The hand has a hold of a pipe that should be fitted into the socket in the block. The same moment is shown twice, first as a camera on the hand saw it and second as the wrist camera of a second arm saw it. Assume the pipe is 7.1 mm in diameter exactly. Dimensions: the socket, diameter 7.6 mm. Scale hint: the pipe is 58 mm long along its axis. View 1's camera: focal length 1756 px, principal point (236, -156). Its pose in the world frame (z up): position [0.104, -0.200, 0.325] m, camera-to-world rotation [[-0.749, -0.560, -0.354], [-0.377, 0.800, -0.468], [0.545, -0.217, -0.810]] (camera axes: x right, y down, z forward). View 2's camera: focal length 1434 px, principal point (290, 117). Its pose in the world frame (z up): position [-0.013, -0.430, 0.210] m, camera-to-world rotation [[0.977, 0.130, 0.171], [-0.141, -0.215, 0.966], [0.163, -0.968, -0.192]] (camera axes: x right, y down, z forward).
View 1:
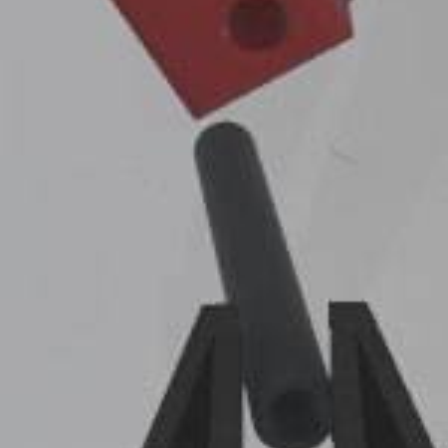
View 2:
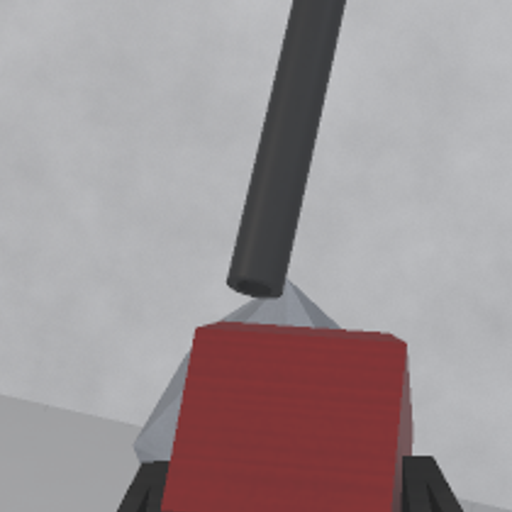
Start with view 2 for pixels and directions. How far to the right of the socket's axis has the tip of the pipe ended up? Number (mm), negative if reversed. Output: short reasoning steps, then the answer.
Tip at (254, 288), socket at (283, 352)
Gap along the axis ≈ 12.5 mm
Pushed straight in, it lands at (238, 381)
Its miss has a component of 39.6 px to the left
Scale that way ≈ 8.76 px/mm
Offset = 39.6 / 8.76 = 4.5 mm
=> -4.5

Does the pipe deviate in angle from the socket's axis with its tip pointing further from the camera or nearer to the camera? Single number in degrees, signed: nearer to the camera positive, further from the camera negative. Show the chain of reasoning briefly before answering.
Tip at (254, 288)
30 mm back along its center line: (302, 74)
If it were straight, that would be at (286, 92)
The difference has a component of 23.7 px nearer to the camera
At about 4.53 px/mm, that's 23.7 / 4.53 = 5.2 mm
Its tail end leans asin(5.2 / 30) = 10° that way, so its tip points further from the camera
=> -10

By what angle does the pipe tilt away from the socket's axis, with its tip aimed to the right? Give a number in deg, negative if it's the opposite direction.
-3

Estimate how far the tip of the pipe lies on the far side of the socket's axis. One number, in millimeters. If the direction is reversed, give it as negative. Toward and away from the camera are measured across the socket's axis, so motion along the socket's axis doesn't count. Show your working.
View 2: tip at (254, 288), socket at (283, 352)
View 1: tip at (224, 151), socket at (257, 25)
Let g be the gap along the axis, d the offset away from view 2's camera, and s the offset to the right in view 2
s ≈ -4.5 mm
In view 2 it looks 7.1 mm out along the axis: 0.9 g - 0.44 d - 0.01 s = 7.1
In view 1 it looks -4.5 mm across the axis (right is positive): -0.78 d - 0.62 s = -4.5
Solving: g = 12.4 mm, d = 9.3 mm
=> 9.3
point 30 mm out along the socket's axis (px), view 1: (264, 157)
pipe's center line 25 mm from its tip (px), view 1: (249, 243)
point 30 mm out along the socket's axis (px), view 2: (315, 134)
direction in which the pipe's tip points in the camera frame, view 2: [-0.20, 0.88, -0.43]
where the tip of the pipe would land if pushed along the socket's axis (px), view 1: (224, 97)

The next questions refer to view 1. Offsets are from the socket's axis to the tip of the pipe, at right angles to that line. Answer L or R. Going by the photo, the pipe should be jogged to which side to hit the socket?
R

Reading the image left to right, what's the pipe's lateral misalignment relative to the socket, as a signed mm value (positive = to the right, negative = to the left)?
-4.3 mm

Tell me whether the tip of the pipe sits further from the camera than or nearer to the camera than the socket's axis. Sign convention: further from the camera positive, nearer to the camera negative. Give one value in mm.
9.5

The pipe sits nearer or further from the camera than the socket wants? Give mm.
Further, 9.5 mm.

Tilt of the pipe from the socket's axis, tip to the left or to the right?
left

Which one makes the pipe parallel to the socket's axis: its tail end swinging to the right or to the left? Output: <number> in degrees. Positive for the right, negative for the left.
-6
